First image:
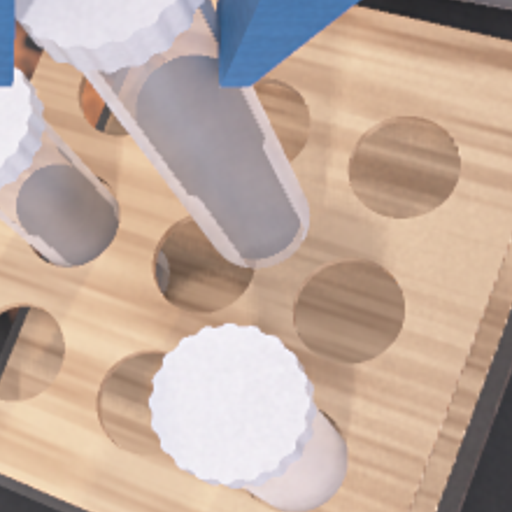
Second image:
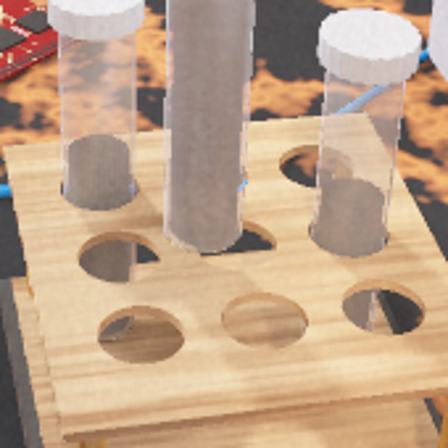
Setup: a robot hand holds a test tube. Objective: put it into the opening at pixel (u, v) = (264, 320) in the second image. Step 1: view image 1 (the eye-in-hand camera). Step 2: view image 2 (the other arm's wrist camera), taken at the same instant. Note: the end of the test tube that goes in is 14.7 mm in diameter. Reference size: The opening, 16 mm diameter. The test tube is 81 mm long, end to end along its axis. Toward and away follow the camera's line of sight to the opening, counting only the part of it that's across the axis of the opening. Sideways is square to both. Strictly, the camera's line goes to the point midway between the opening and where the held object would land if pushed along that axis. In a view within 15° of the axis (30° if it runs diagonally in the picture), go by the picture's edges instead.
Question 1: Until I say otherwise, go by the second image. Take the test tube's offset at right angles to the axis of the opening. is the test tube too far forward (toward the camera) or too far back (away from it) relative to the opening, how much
too far back, 13.5 mm
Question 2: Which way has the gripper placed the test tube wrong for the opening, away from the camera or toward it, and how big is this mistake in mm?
Away from the camera, 13.5 mm.
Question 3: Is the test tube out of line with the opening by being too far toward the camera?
No
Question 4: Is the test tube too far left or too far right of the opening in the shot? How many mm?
Left, 12.4 mm
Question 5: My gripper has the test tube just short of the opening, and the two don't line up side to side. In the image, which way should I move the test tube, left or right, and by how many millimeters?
Right, 12.4 mm
